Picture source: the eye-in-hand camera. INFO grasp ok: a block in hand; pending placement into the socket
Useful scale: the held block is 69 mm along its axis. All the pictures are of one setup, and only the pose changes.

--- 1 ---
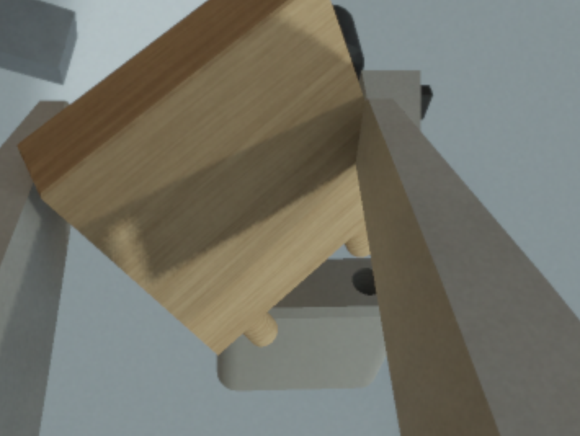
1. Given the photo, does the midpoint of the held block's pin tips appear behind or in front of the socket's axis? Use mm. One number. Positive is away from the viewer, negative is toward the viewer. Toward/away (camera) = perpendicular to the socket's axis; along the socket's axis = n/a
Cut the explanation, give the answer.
-5

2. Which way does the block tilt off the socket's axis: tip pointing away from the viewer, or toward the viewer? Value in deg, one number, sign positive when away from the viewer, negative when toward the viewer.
+8.4

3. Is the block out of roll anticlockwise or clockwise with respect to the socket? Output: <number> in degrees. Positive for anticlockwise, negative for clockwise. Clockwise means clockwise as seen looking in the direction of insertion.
+31.7

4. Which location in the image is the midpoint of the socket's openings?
(307, 282)

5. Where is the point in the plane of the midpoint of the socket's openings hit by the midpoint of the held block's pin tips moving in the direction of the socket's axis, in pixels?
(309, 304)

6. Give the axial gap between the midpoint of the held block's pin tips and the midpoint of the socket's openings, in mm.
8 mm

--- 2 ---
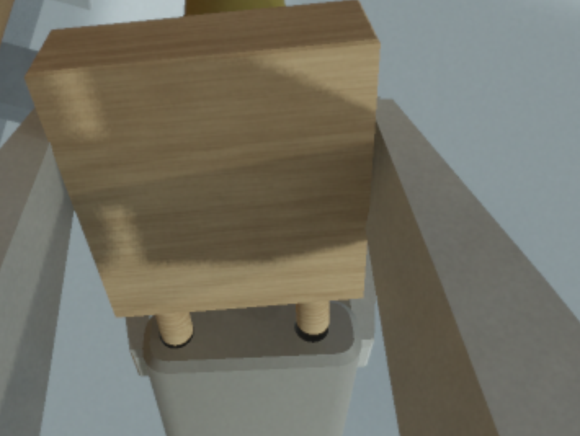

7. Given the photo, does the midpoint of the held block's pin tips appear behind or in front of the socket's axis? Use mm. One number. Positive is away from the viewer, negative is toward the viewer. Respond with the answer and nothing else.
0

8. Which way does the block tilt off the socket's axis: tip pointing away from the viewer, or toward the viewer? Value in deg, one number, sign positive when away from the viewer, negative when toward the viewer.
-3.6

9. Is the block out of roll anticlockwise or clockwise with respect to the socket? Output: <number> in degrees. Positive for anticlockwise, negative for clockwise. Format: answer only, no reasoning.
0.0

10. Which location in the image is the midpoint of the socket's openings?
(244, 329)

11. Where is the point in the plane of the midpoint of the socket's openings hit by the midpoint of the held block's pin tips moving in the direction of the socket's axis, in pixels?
(245, 330)

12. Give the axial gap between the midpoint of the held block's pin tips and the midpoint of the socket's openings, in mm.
1 mm

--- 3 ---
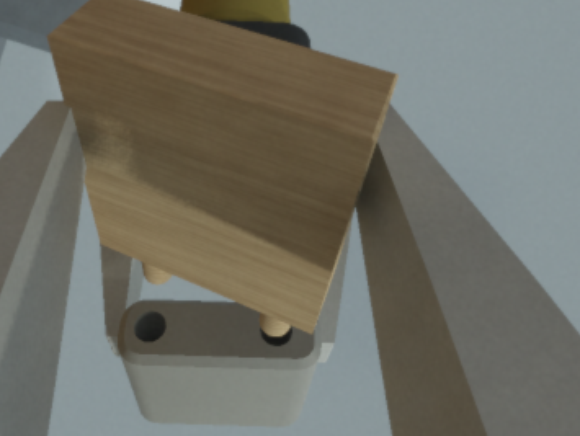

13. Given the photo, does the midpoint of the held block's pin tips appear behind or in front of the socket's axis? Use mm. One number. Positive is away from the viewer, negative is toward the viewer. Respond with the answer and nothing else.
+4

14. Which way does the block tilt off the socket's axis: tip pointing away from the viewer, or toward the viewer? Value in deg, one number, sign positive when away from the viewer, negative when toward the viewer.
-0.8

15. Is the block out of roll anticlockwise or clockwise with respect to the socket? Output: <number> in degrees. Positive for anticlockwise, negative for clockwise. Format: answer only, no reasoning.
-22.5

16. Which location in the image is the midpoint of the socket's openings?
(213, 328)

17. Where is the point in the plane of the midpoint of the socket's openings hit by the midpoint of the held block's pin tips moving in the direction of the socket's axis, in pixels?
(215, 310)

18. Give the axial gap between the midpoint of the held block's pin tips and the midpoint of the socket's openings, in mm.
7 mm

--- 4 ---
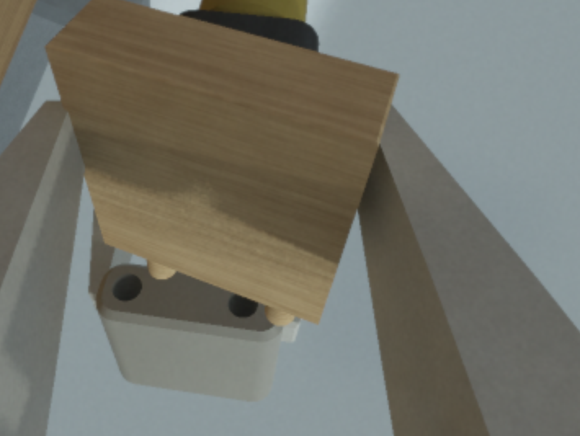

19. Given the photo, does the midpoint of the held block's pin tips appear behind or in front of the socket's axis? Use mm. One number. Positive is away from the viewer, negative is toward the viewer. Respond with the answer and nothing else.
-4

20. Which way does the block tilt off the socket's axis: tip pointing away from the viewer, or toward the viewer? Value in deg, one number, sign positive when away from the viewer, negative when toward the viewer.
+1.6

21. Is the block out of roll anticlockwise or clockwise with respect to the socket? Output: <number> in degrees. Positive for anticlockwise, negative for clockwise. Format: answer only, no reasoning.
-13.7

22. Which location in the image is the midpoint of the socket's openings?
(184, 295)

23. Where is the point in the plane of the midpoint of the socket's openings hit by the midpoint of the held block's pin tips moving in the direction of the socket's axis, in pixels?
(220, 308)

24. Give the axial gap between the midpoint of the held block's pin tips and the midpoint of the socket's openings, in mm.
10 mm

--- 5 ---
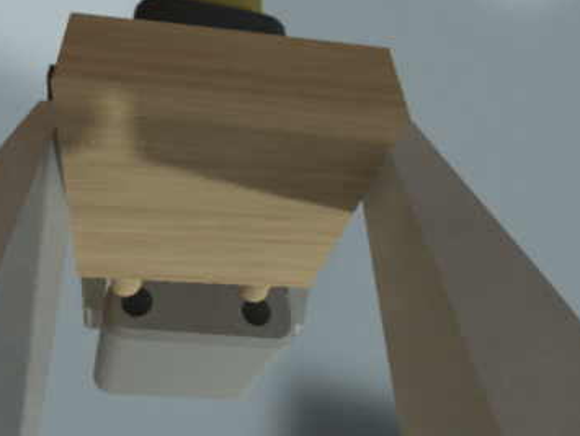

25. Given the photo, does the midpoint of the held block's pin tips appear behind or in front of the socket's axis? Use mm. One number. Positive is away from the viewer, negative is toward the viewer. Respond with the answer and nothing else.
0

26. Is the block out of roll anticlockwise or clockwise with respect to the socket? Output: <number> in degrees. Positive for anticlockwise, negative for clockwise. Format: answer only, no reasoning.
0.0

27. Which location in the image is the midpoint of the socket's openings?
(198, 306)

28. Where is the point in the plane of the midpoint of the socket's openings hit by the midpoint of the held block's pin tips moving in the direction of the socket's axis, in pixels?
(184, 299)

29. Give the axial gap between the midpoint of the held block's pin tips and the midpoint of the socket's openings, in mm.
8 mm

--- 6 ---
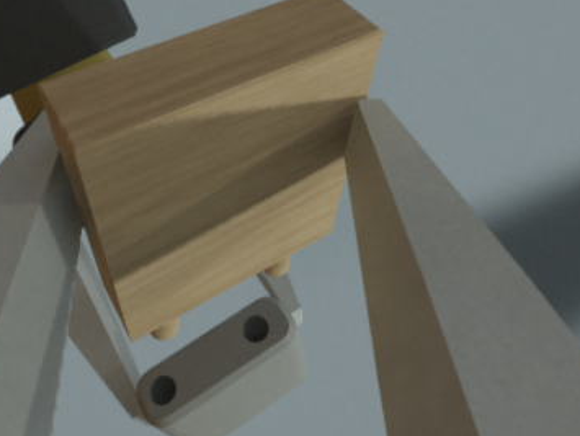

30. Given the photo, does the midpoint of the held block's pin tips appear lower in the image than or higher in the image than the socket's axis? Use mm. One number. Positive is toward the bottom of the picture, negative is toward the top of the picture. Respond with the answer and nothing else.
-6

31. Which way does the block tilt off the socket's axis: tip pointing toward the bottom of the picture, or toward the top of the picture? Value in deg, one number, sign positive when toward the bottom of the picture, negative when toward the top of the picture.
+5.9

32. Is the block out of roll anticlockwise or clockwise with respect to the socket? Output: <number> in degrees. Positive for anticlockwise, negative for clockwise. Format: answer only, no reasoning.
+1.5

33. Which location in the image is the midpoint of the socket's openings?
(210, 358)

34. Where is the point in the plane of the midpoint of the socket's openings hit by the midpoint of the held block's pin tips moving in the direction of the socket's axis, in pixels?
(243, 336)

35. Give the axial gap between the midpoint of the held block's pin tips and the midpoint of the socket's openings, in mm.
32 mm
